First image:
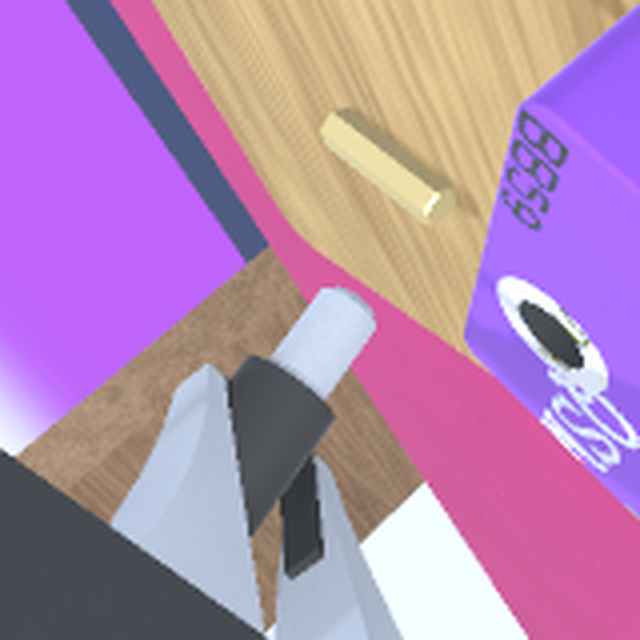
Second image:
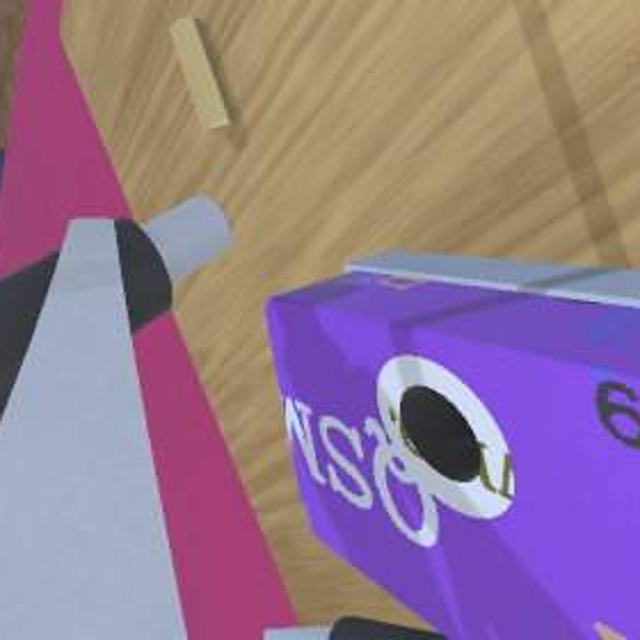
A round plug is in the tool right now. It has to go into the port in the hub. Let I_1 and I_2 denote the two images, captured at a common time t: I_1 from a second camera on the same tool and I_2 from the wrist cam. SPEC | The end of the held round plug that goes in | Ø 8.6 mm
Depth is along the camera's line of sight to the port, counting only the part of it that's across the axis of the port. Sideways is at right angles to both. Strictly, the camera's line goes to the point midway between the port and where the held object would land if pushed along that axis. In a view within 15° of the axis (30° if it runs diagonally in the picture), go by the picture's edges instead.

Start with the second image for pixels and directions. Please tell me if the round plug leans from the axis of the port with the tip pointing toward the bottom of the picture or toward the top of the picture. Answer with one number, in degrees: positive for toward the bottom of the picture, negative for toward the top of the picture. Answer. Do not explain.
-14.5
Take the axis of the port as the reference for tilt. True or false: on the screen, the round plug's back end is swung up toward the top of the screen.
False
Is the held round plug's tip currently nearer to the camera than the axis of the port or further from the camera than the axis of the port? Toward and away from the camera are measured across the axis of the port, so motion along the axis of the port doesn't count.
further
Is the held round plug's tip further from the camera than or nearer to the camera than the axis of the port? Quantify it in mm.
14.5 mm further
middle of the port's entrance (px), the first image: (550, 334)
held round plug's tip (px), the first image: (353, 301)
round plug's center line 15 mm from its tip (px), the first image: (286, 394)
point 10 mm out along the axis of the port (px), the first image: (480, 400)
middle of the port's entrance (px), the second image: (438, 432)
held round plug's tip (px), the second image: (216, 219)
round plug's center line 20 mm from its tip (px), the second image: (102, 286)
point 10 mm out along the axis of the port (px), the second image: (370, 468)
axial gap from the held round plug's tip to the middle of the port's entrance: 7.1 mm
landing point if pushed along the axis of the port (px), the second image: (255, 210)
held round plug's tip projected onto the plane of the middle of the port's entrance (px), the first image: (393, 267)
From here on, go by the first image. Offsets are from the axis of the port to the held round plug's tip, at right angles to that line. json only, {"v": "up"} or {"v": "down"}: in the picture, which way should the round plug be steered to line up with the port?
{"v": "down"}
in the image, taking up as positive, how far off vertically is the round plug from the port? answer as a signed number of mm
+17.6 mm
